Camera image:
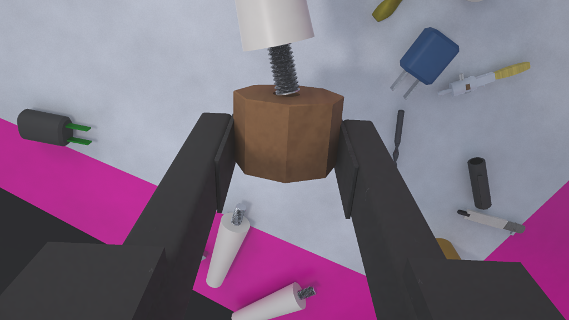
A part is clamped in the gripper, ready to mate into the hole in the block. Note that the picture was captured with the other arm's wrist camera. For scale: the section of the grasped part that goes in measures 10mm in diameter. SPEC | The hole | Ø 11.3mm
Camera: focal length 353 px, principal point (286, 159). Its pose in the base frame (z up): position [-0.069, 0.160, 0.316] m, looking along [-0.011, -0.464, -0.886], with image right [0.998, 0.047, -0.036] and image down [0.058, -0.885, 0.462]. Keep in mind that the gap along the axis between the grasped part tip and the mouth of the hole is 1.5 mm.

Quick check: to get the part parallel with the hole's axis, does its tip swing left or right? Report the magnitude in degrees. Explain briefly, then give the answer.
Tip at (288, 92)
30 mm back along its center line: (272, 11)
If it were straight, that would be at (292, 10)
The difference has a component of 19.9 px left
At about 2.75 px/mm, that's 19.9 / 2.75 = 7.2 mm
Its tail end leans asin(7.2 / 30) = 14° that way, so its tip points right
=> 14° left
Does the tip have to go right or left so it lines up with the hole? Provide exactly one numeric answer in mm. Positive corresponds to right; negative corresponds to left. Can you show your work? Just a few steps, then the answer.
Tip at (288, 92), hole at (286, 93)
Gap along the axis ≈ 1.5 mm
Pushed straight in, it lands at (287, 96)
Its miss has a component of 1.6 px right
Scale that way ≈ 2.49 px/mm
Offset = 1.6 / 2.49 = 0.6 mm
=> -0.6
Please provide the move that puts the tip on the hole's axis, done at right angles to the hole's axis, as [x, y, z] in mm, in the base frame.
[-0.7, -0.6, -5.1]
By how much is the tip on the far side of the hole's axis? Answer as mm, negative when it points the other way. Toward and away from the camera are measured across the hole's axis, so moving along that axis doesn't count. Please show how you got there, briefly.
Tip at (288, 92), hole at (286, 93)
Gap along the axis ≈ 1.5 mm
Pushed straight in, it lands at (287, 96)
Its miss has a component of 2.4 px towards the camera
Scale that way ≈ 0.47 px/mm
Offset = 2.4 / 0.47 = 5.1 mm
=> -5.1
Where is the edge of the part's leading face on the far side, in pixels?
(288, 90)
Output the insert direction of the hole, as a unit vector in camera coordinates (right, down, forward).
[-0.05, 0.93, 0.36]
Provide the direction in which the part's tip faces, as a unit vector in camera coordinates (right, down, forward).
[0.19, 0.92, 0.35]
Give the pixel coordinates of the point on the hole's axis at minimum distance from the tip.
(286, 90)
